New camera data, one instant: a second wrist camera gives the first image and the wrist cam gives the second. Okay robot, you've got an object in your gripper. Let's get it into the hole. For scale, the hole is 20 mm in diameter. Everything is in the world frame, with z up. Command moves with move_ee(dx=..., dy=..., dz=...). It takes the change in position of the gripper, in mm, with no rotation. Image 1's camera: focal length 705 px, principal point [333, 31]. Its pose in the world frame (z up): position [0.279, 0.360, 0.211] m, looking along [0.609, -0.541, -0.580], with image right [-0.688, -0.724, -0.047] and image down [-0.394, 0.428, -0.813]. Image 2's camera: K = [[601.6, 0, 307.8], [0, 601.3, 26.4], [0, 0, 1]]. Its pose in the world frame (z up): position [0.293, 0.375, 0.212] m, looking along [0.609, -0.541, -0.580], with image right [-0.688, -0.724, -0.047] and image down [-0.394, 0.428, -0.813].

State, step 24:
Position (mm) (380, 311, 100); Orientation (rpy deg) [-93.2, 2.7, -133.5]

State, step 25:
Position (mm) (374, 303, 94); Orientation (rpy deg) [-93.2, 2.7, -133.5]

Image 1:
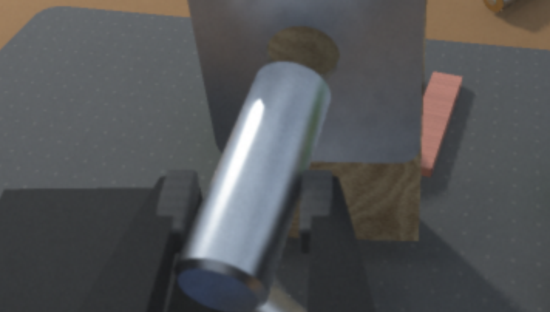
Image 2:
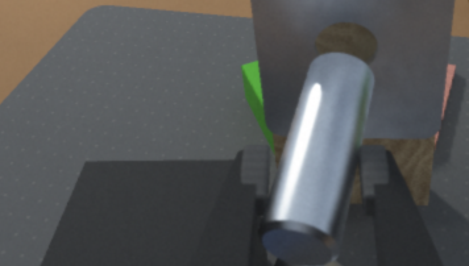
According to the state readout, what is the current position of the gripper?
(374, 303, 94)
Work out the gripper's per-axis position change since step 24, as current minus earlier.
(-6, -8, -6)
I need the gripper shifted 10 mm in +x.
move_ee(dx=10, dy=0, dz=0)
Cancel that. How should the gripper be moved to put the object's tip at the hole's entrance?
move_ee(dx=8, dy=-10, dz=0)
